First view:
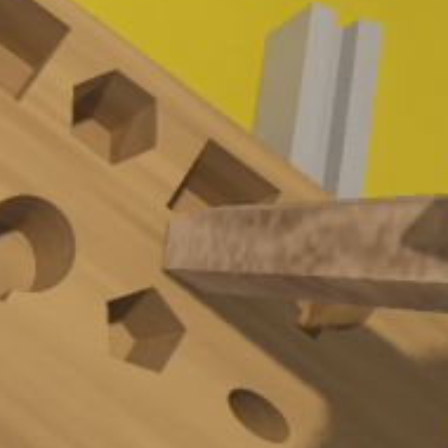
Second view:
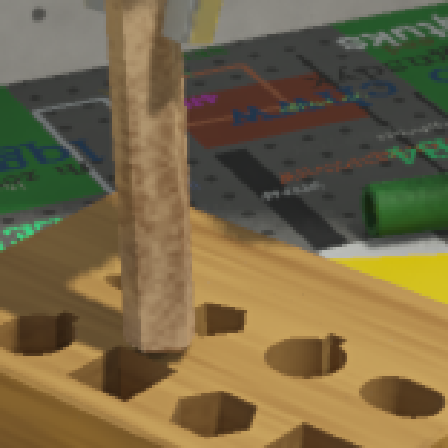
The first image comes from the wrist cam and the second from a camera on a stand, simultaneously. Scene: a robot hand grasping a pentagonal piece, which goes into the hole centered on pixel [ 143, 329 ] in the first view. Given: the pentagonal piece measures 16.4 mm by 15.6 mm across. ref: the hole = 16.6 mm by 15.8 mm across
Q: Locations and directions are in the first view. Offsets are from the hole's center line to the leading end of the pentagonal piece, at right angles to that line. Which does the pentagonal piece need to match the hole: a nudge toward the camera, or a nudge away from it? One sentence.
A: It needs a nudge toward the camera.
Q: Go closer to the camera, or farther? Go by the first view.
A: Closer.
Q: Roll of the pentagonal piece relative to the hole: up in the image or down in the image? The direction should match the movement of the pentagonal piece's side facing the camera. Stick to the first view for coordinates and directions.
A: up
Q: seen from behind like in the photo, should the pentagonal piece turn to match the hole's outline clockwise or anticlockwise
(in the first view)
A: anticlockwise
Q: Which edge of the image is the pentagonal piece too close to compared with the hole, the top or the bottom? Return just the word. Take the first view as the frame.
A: top
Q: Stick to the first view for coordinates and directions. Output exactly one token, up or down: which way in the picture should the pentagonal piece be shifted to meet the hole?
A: down
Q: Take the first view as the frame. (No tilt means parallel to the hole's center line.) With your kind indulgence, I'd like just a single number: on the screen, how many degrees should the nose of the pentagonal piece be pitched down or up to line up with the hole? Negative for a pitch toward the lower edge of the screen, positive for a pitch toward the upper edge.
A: -13°
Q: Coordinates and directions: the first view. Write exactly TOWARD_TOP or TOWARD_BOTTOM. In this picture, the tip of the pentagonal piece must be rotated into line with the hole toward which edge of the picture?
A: TOWARD_BOTTOM
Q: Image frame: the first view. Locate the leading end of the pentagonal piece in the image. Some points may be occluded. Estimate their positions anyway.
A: (196, 247)
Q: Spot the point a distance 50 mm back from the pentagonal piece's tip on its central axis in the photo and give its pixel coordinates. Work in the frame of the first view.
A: (417, 249)
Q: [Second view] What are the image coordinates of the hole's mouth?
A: (214, 319)
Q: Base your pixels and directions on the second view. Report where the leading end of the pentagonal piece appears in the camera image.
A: (161, 345)
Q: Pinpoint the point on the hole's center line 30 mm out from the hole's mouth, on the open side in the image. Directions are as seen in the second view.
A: (214, 204)
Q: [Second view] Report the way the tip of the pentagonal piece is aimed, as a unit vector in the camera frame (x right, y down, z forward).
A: [0.06, 0.96, 0.28]
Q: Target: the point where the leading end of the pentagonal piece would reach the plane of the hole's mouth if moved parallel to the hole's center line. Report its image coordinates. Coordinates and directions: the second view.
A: (161, 351)
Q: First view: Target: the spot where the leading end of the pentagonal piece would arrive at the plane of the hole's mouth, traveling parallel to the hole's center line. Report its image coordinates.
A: (191, 249)
